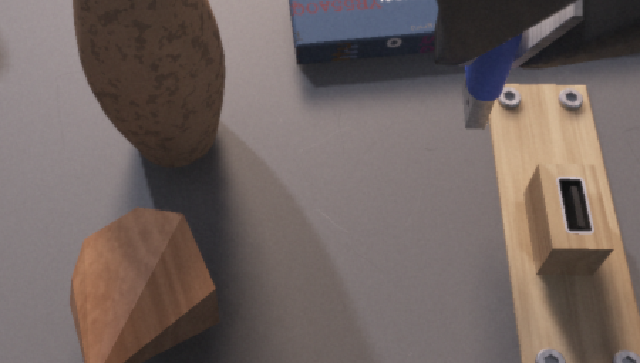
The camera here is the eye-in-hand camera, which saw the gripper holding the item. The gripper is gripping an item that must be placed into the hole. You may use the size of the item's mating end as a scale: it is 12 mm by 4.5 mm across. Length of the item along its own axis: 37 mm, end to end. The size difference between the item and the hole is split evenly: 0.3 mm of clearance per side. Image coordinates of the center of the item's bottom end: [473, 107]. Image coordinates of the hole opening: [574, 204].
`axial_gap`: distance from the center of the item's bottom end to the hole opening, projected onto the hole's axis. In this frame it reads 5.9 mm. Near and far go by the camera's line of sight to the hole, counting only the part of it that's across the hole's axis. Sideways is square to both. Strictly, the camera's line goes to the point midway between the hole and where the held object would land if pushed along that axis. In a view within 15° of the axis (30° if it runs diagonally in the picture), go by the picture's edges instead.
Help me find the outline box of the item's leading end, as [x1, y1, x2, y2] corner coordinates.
[461, 85, 485, 129]

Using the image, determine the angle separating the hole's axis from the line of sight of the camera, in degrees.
32°

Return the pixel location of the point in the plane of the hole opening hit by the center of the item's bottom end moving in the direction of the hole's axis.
[468, 121]

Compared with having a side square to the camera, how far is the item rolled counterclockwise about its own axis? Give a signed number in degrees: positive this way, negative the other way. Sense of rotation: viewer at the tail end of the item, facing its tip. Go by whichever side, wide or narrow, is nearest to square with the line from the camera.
18

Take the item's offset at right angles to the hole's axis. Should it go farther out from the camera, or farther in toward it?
Farther in toward the camera, 8.8 mm.

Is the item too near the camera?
No

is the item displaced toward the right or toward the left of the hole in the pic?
toward the left

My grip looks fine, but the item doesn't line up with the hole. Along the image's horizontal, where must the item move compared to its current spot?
To the right of it.

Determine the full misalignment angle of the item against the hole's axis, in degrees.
0°

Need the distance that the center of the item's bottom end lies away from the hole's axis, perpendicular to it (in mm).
29.8 mm
